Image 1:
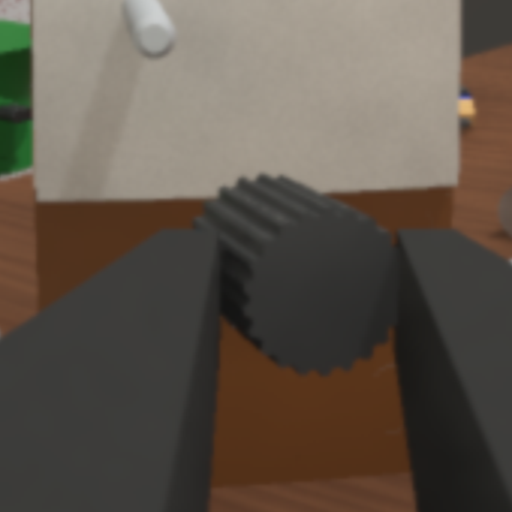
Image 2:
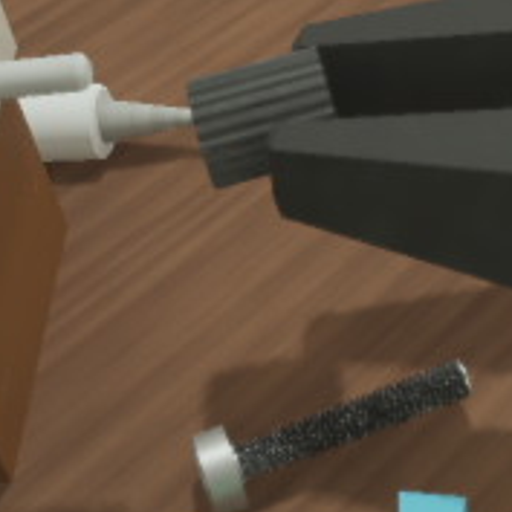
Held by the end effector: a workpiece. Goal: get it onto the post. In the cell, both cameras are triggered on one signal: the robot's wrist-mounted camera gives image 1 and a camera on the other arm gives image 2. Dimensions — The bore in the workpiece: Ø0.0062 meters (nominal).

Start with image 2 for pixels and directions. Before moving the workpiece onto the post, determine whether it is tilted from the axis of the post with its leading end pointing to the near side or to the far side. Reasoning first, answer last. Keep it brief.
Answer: If it were straight, the workpiece would be seen about 79° from end-on
It's seen about 85° from end-on
Its tail end leans 85 - 79 = 6° to the far side, so its leading end points to the near side
So: Near side
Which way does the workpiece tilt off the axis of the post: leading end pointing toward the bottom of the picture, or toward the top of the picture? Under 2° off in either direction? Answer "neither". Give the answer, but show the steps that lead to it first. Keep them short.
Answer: Leading end at (201, 135)
20 mm back along its center line: (310, 105)
If it were straight, that would be at (313, 123)
The difference has a component of 17.9 px toward the top of the picture
At about 5.68 px/mm, that's 17.9 / 5.68 = 3.2 mm
Its tail end leans asin(3.2 / 20) = 9° that way, so its leading end points toward the bottom of the picture
So: Down
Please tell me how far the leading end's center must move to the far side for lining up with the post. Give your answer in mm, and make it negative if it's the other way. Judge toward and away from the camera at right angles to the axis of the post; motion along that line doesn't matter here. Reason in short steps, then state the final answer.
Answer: Leading end at (201, 135), post at (89, 71)
Gap along the axis ≈ 11.6 mm
Pushed straight on, it lands at (137, 142)
Its miss has a component of 39.9 px to the far side
Scale that way ≈ 1.53 px/mm
Offset = 39.9 / 1.53 = 26.1 mm
So: -26.1
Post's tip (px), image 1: (154, 38)
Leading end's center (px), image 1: (260, 248)
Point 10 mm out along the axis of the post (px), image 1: (160, 49)
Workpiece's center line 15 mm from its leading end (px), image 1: (301, 276)
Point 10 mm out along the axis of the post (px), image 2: (152, 64)
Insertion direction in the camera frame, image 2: [-0.99, 0.10, 0.08]
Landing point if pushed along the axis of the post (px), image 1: (248, 224)
